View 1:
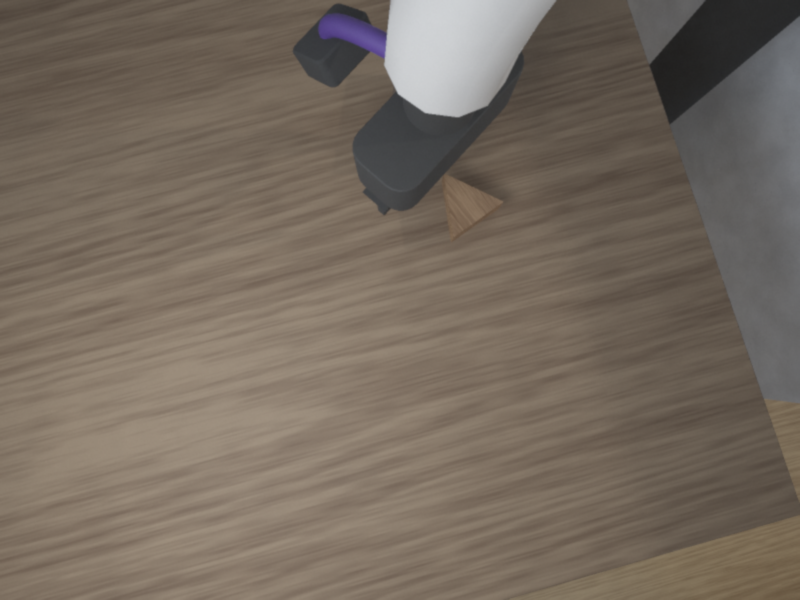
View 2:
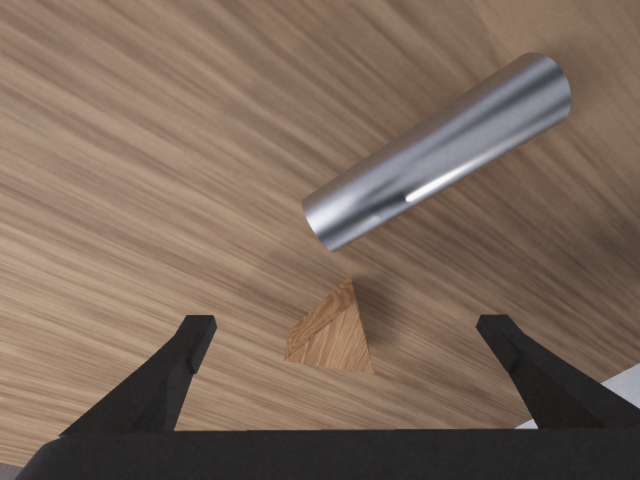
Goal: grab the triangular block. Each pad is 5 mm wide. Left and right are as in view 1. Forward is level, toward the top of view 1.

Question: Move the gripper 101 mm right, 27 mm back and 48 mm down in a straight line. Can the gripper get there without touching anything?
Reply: No.
